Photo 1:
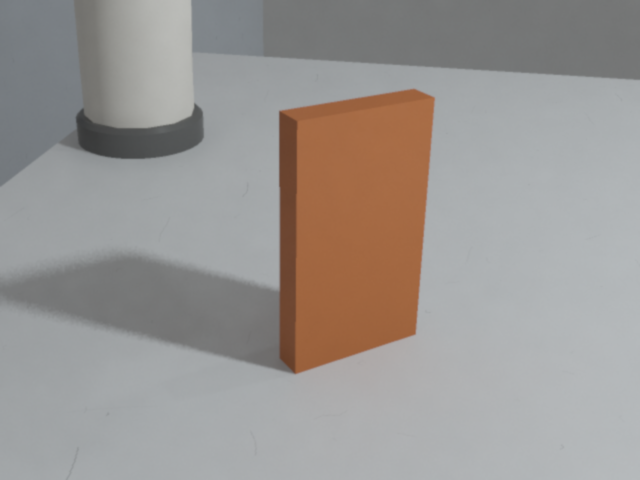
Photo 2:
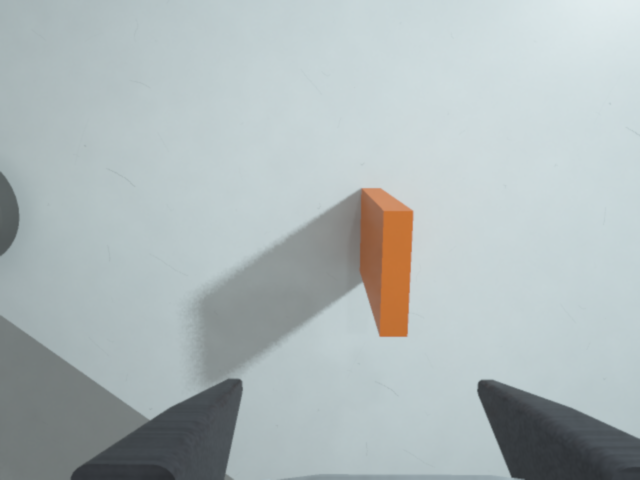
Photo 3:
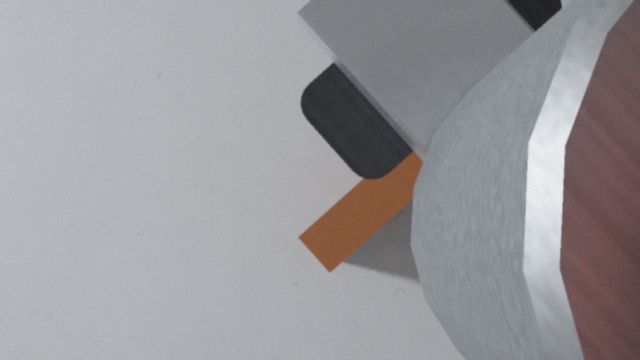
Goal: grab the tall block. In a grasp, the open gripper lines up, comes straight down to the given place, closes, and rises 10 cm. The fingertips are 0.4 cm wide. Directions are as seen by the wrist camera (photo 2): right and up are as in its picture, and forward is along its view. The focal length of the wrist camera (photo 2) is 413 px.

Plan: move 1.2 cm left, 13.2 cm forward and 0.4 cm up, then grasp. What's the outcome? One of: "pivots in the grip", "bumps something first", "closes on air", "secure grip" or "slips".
bumps something first

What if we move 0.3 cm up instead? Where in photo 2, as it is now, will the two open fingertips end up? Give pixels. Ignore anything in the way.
[242, 374] and [477, 375]
